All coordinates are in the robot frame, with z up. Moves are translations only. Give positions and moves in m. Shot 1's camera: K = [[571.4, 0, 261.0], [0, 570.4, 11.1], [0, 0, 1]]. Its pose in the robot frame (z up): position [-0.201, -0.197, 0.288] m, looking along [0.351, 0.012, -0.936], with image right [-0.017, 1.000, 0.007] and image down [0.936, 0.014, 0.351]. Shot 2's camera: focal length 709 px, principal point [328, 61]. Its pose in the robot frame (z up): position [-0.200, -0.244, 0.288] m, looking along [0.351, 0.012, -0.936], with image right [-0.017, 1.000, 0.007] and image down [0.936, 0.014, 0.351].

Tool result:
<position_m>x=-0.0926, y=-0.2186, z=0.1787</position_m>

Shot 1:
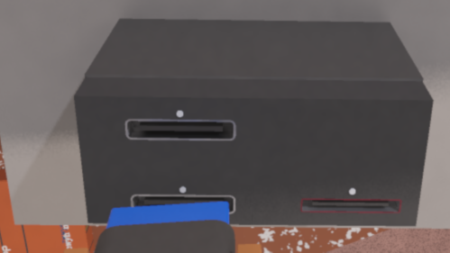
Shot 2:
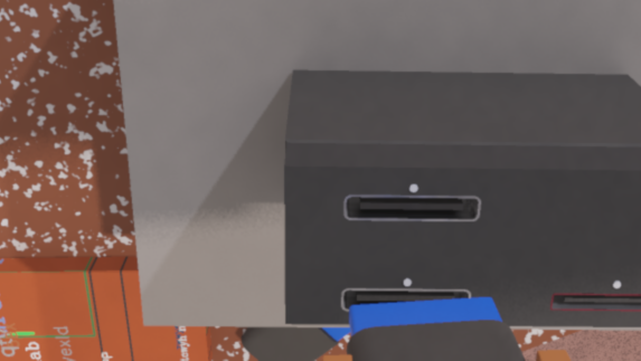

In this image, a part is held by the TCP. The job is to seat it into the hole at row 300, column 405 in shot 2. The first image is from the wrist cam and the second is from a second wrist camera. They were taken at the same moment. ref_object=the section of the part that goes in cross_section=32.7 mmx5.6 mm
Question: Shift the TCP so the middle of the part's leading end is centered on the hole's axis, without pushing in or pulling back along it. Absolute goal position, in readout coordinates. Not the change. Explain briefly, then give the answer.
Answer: Now at x=-0.0926, y=-0.2186, z=0.1787
Move by x=0.0166, y=0.0002, z=0.0000
x: -0.0926 + 0.0166 = -0.0760
y: -0.2186 + 0.0002 = -0.2184
z: 0.1787 + 0.0000 = 0.1787
Answer: x=-0.0760, y=-0.2184, z=0.1787
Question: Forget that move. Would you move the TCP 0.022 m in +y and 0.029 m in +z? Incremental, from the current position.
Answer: x=0.0000, y=0.0220, z=0.0290
